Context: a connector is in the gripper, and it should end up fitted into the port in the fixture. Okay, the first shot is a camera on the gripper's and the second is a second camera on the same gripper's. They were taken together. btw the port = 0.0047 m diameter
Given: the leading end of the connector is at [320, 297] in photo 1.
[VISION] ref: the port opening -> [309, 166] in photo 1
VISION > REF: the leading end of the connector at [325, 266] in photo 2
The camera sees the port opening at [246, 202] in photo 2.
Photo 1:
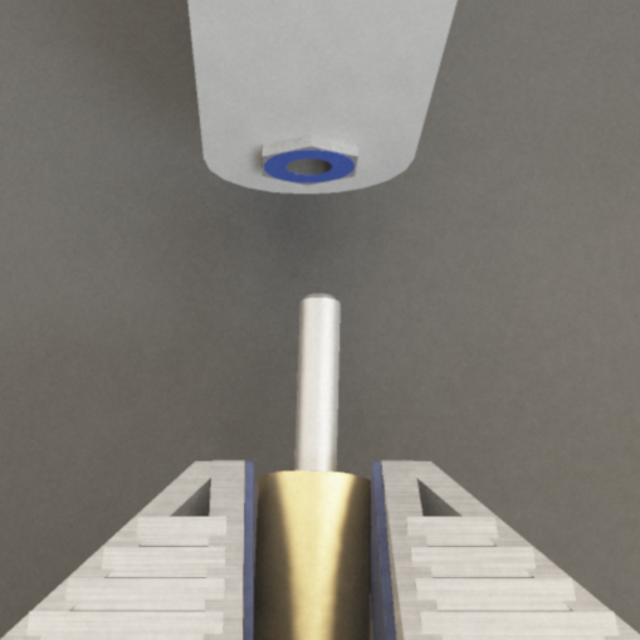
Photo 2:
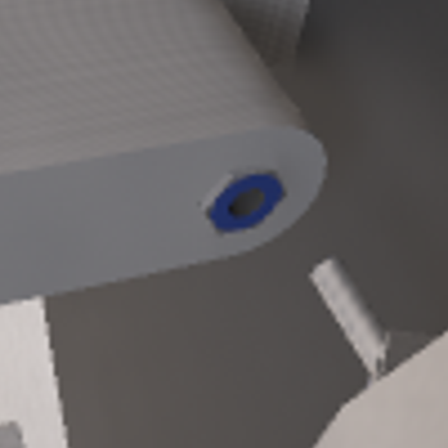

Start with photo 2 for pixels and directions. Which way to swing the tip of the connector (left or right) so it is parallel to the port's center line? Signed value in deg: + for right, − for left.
-1

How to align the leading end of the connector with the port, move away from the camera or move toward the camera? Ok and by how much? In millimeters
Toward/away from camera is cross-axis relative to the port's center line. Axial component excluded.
1 mm toward

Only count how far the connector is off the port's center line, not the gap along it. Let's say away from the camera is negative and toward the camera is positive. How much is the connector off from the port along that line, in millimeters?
-1 mm
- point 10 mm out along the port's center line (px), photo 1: [310, 261]
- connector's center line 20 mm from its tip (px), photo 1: [314, 502]
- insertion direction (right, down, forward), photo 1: [0.00, -0.93, 0.37]
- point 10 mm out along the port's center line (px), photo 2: [284, 263]
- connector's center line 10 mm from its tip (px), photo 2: [367, 333]
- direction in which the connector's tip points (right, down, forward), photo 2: [-0.48, -0.67, 0.58]
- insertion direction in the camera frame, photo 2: [-0.49, -0.63, 0.60]
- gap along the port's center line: 13 mm
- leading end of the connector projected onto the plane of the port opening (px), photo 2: [275, 191]
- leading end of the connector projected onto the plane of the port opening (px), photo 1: [318, 179]

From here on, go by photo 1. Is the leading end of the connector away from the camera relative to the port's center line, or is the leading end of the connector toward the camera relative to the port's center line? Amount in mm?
4 mm away

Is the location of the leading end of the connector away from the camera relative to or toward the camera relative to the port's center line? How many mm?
4 mm away
